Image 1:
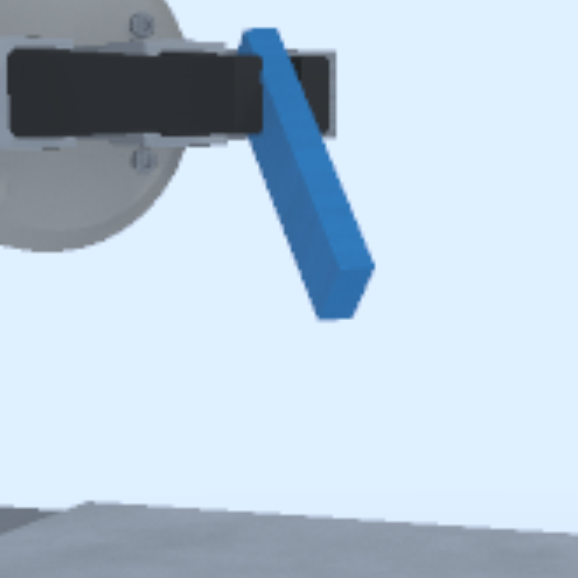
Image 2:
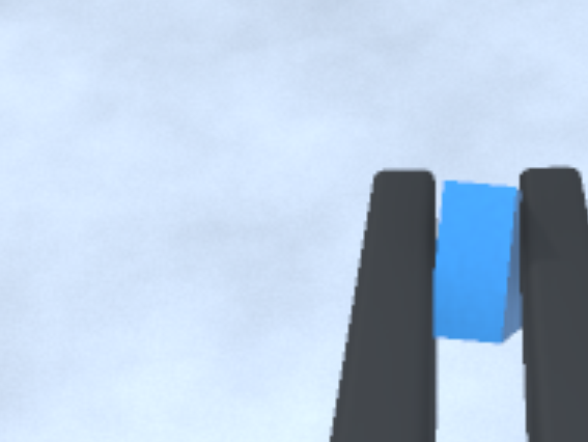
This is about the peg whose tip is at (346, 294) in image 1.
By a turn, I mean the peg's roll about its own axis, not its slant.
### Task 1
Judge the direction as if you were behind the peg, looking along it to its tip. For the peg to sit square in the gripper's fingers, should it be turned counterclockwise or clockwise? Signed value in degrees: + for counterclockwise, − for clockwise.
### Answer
+7
